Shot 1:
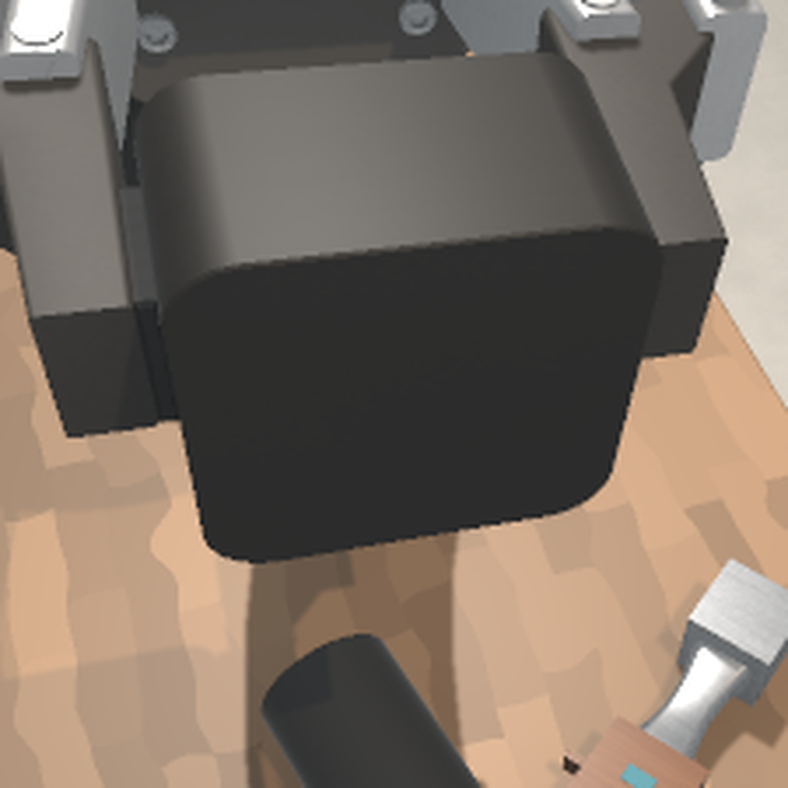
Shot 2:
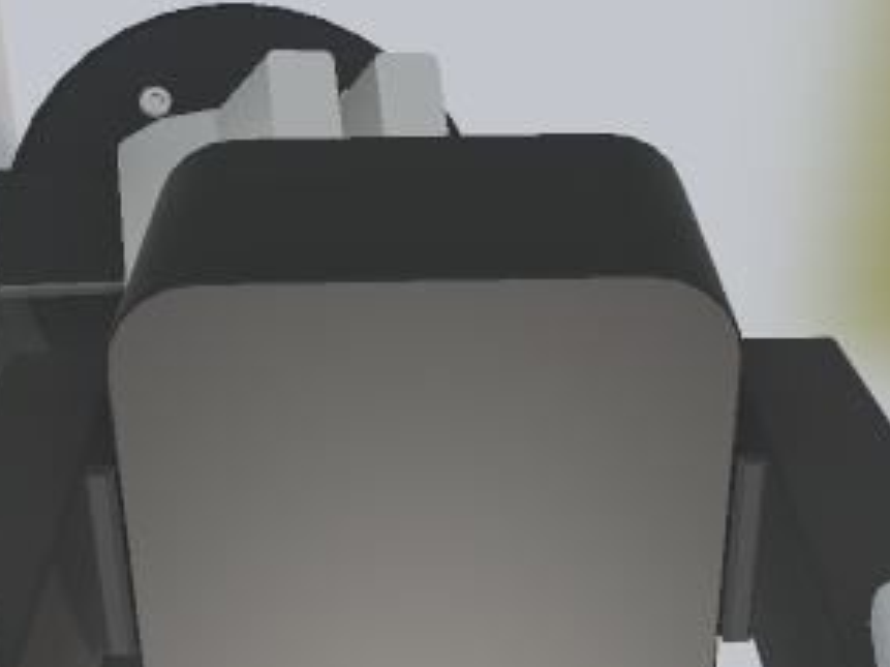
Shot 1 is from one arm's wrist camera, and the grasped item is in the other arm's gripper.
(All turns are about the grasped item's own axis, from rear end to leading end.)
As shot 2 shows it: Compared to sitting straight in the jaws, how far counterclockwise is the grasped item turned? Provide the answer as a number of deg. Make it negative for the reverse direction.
0

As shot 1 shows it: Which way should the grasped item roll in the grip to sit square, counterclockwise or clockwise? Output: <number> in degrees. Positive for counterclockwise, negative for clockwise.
0

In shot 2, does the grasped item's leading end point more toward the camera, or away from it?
Away
